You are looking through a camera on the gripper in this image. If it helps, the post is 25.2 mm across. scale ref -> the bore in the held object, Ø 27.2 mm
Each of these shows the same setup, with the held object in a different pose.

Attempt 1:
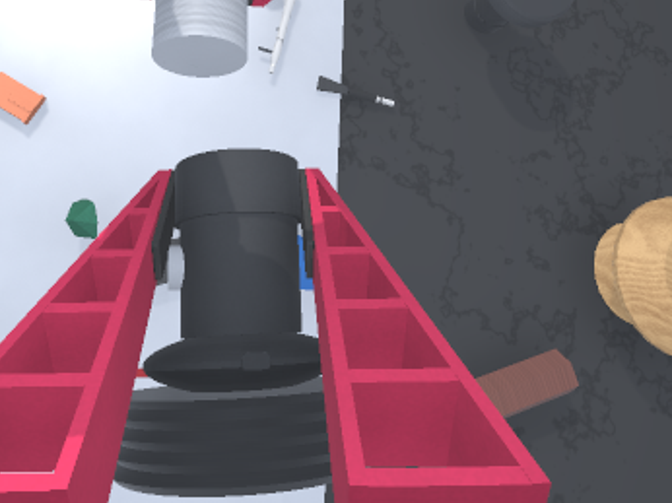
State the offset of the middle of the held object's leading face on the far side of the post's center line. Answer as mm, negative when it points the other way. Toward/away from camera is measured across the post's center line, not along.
7.0
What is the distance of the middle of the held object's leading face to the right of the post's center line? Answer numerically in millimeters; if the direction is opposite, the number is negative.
10.4
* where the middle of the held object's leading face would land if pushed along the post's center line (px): (238, 70)

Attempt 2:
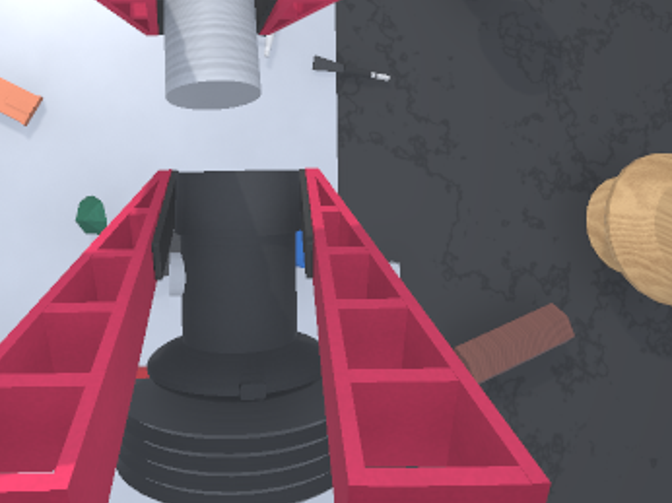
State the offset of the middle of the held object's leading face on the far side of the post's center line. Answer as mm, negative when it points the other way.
0.8
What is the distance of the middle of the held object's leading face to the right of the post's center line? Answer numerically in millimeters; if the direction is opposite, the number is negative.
5.2
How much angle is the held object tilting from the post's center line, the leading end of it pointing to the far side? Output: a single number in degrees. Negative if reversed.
-10
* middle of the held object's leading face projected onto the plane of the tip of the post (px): (233, 96)

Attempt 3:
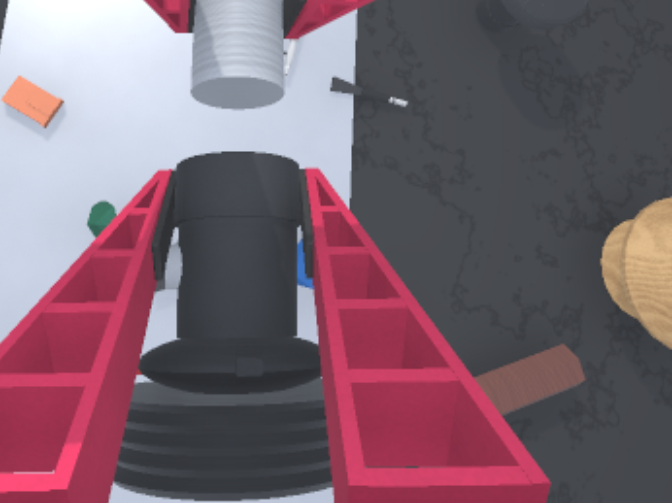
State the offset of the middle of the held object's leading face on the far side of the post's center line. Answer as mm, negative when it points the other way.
0.1
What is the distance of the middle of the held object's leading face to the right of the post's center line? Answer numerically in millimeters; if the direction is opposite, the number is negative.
0.3
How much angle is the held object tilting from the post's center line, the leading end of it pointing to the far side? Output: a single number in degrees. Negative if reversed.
0
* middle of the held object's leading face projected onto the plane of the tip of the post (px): (238, 94)

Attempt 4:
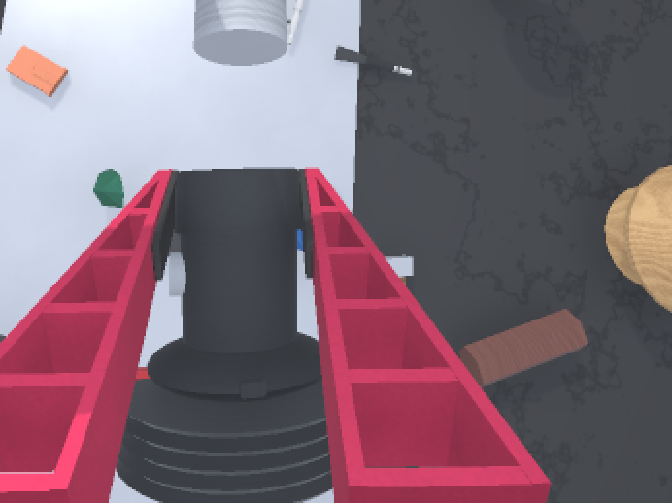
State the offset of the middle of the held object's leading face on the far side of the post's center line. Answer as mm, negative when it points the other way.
3.7
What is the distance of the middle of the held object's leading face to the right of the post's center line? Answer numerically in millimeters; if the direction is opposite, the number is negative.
-0.7
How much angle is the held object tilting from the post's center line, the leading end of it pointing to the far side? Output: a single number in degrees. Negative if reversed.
-9
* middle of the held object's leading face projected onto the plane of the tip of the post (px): (238, 54)

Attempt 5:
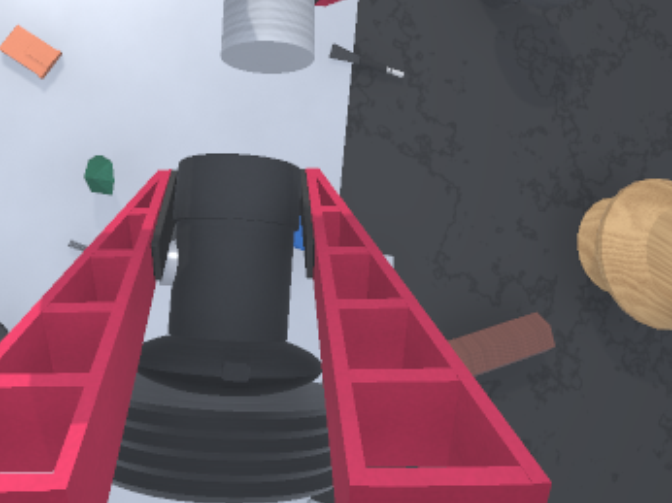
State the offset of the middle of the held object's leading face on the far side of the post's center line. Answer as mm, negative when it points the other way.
2.5
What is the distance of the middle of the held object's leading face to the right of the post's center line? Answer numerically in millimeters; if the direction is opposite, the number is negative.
-6.1
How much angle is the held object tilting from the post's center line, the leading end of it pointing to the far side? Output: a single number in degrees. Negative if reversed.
2
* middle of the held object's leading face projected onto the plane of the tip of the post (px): (244, 60)

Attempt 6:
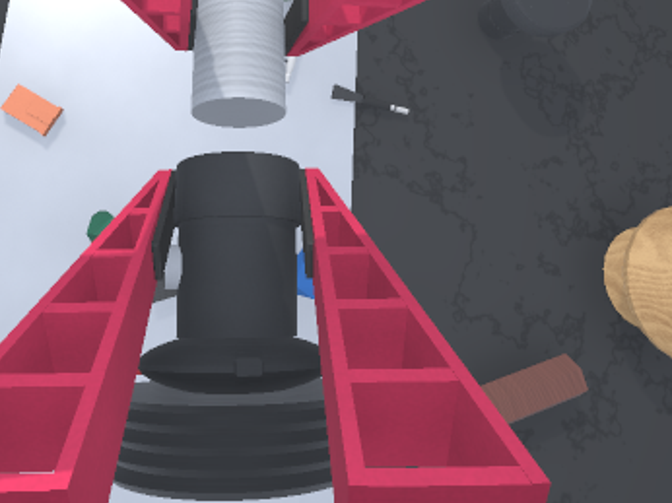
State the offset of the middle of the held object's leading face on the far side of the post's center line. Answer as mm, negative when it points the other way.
0.0
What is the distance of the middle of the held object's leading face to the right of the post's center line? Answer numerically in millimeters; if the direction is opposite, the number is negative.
0.0
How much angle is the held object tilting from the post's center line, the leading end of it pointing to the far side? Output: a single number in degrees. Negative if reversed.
0
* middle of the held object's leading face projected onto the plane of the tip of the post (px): (238, 113)

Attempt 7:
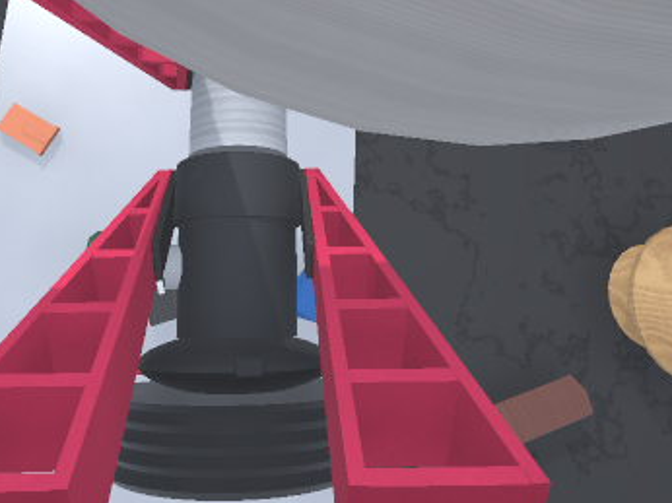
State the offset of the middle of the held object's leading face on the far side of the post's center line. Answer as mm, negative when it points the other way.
1.0
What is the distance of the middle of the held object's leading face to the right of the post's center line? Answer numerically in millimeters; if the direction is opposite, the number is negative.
0.0
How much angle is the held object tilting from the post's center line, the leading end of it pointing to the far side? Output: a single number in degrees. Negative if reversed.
0
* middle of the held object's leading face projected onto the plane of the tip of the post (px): (238, 159)

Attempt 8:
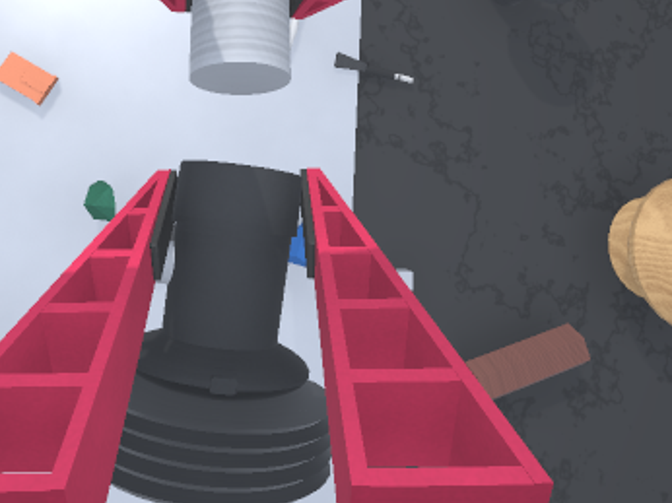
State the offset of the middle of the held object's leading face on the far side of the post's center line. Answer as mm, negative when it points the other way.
12.0
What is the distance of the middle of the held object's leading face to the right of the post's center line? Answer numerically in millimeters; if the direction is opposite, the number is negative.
0.6
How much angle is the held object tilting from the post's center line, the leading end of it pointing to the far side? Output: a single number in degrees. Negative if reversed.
-6
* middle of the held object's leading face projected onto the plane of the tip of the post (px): (242, 94)
